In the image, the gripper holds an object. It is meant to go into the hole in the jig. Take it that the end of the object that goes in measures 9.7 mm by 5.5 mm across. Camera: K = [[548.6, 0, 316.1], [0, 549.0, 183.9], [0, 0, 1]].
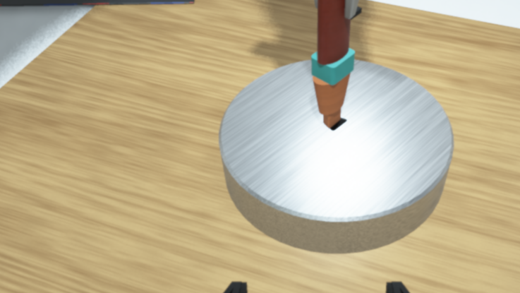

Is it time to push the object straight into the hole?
No. Roll the object 2 degrees clockwise, as seen from its rear end. Move the object 2 mm to the right. Then guide it straight in.
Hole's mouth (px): (335, 122)
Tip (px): (330, 121)
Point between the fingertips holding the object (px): (335, 12)
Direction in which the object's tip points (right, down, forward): [-0.01, 0.66, 0.75]
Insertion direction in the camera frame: [-0.01, 0.66, 0.75]
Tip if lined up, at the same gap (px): (335, 121)
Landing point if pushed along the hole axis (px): (330, 122)
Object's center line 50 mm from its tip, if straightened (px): (333, 35)
